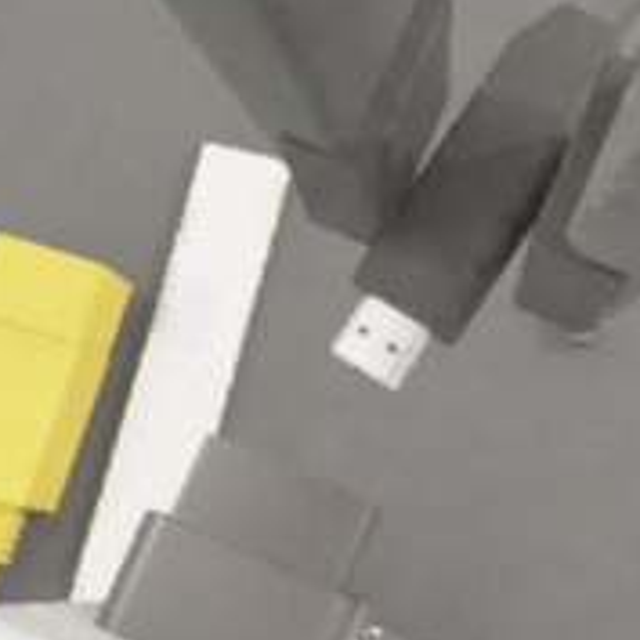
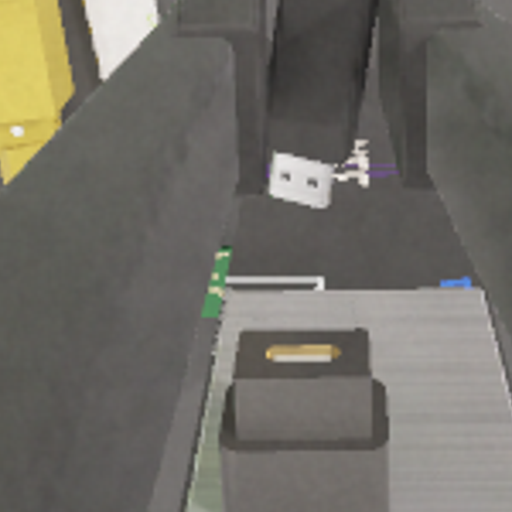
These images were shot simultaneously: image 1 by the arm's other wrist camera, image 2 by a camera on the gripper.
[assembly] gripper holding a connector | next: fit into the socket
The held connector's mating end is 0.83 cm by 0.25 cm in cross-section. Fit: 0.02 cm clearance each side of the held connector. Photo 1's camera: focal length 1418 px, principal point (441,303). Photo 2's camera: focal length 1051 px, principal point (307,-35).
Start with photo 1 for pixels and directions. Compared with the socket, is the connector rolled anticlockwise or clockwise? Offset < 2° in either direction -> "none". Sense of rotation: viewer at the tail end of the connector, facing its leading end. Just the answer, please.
Clockwise

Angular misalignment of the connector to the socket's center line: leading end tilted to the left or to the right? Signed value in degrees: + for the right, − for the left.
-10

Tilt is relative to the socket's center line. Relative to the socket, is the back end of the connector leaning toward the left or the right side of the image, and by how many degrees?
Toward the right side, 10 degrees

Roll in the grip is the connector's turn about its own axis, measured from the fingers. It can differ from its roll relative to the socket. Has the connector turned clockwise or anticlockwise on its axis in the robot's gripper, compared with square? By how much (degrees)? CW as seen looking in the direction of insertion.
Clockwise, 16°

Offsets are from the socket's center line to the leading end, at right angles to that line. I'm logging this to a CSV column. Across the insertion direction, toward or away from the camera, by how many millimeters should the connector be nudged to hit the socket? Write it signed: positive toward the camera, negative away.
17

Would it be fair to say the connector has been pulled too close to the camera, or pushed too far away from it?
pushed
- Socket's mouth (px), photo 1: (298,470)
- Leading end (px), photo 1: (362,370)
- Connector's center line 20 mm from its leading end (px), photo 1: (469,209)
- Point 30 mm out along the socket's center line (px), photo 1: (432,167)
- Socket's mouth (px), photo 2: (303,352)
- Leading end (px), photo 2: (297,199)
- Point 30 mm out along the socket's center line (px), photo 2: (295,114)
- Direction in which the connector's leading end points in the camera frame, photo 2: [-0.15, 0.97, 0.20]
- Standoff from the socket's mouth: 0.012 m
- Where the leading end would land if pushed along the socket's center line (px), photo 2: (300,281)
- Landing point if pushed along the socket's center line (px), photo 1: (314,479)
